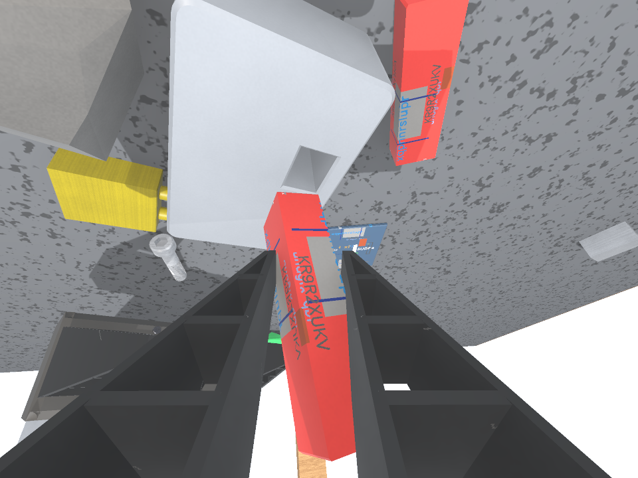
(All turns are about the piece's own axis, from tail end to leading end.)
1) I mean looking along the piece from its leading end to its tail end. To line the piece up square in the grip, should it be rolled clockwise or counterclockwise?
Clockwise
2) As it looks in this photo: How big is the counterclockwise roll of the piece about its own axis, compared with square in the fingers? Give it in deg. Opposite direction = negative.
-21
